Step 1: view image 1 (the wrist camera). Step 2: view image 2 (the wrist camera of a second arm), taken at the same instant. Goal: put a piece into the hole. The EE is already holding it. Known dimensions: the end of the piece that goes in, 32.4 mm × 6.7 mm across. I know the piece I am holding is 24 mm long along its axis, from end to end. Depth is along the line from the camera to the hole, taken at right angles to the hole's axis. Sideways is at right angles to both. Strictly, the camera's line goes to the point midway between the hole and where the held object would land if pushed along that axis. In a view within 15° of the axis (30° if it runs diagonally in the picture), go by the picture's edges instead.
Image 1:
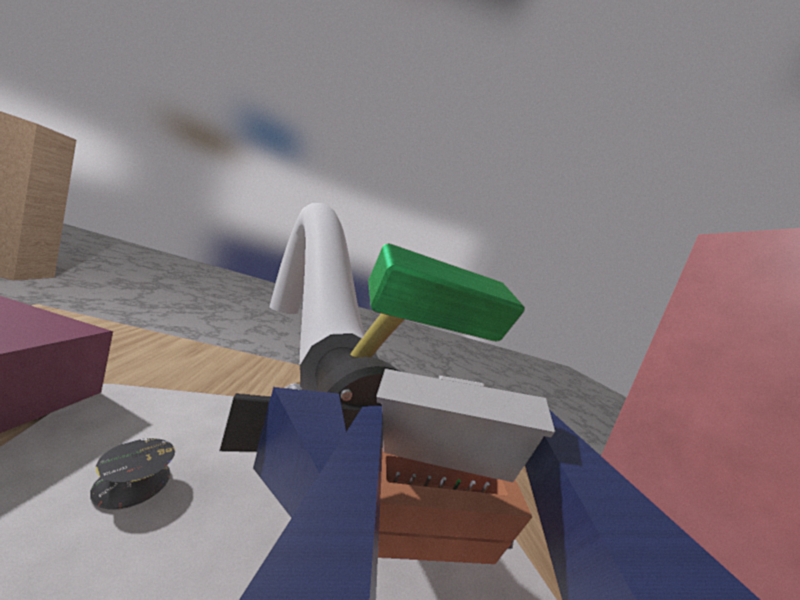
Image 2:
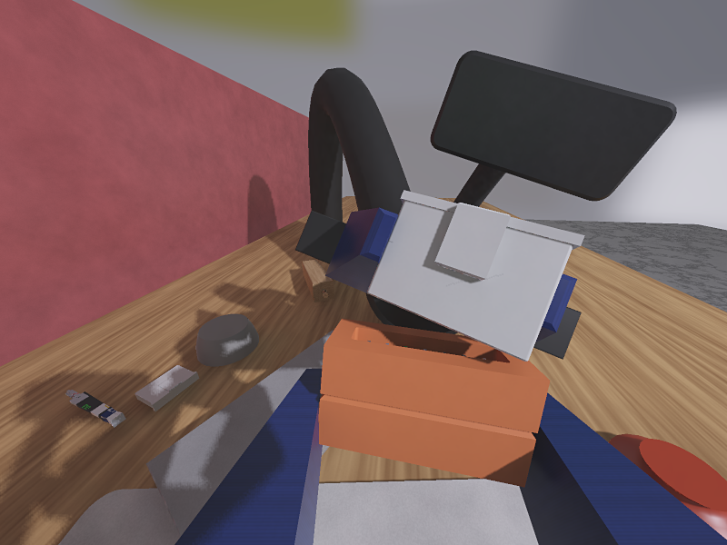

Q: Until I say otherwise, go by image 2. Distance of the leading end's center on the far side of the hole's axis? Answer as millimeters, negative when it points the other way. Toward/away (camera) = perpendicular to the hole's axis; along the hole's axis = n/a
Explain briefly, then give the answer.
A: Image 2: leading end at [438, 323], hole at [425, 343]
Image 1: leading end at [446, 453], hole at [446, 475]
Let g be the gap along the axis, d the offset away from image 2's camera, and s the offset to the right in image 2
s ≈ 1.9 mm
In image 2 it looks 4.6 mm out along the axis: 0.92 g + 0.39 d - 0.01 s = 4.6
In image 1 it looks 4.0 mm out along the axis: 0.66 g - 0.67 d - 0.34 s = 4.0
Solving: g = 5.6 mm, d = -1.4 mm
Answer: -1.4
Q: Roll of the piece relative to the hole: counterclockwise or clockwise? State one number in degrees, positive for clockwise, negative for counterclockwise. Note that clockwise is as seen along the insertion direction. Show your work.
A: Across its leading end, its midline runs from [370, 293] to [522, 359]
Matched to the hole, that would run from [366, 293] to [514, 354]
So it's rolled about 14° clockwise
Answer: 14
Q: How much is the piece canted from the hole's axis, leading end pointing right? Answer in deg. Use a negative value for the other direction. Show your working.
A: Leading end at [438, 323]
20 mm back along its center line: [473, 235]
If it were straight, that would be at [452, 226]
The difference has a component of 23.3 px right
At about 5.24 px/mm, that's 23.3 / 5.24 = 4.4 mm
Its back end leans asin(4.4 / 20) = 13° that way, so its leading end points left
Answer: -13
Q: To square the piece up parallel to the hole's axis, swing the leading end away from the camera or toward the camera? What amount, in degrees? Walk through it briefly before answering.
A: If it were straight, the piece would be seen about 72° from end-on
It's seen about 87° from end-on
Its back end leans 87 - 72 = 15° away from the camera, so its leading end points toward the camera
Answer: away, 15°
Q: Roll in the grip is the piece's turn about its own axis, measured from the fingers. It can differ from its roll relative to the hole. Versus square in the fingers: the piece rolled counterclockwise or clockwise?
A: clockwise
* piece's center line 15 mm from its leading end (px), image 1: [455, 422]
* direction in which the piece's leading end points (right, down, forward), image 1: [-0.02, 0.81, 0.58]
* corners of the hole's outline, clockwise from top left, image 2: [356, 327], [497, 347], [511, 363], [350, 338]
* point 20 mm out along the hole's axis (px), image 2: [439, 253]
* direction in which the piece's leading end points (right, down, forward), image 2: [-0.38, 0.93, -0.02]
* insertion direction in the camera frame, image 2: [-0.10, 0.98, 0.16]
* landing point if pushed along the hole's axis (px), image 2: [434, 347]
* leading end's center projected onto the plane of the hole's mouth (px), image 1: [439, 468]
